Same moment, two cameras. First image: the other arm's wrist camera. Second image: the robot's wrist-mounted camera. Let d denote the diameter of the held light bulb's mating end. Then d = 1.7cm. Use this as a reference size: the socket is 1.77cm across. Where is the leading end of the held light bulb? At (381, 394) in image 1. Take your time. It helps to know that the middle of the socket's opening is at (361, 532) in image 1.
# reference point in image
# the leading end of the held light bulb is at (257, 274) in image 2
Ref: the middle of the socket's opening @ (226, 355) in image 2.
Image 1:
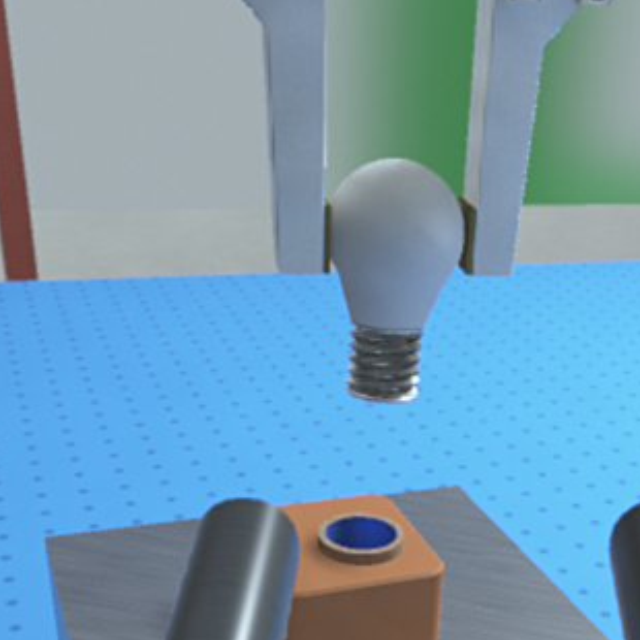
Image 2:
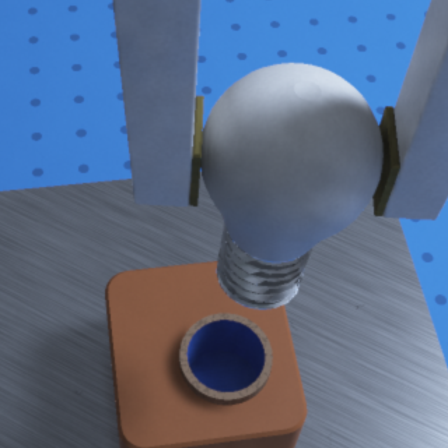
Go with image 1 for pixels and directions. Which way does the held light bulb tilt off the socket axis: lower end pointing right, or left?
left

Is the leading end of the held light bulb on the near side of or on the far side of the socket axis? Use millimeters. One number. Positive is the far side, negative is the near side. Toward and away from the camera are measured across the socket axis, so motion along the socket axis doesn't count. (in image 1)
2.1

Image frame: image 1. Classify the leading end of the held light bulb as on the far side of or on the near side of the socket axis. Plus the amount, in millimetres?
far side, 2.1 mm

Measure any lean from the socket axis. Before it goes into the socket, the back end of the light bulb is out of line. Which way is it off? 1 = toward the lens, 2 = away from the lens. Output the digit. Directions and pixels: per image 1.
2

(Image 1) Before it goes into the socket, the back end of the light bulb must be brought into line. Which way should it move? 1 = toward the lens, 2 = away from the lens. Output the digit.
1

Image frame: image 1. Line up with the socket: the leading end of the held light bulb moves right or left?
left

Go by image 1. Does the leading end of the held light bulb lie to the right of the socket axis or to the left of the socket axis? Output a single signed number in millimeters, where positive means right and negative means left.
3.5
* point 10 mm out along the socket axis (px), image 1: (362, 495)
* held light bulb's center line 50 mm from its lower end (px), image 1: (400, 163)
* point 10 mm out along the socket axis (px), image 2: (229, 336)
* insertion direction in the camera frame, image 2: [-0.04, 0.58, 0.82]
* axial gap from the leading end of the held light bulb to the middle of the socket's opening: 35.1 mm
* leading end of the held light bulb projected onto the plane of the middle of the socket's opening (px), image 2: (243, 350)
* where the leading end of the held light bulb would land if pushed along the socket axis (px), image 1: (375, 529)
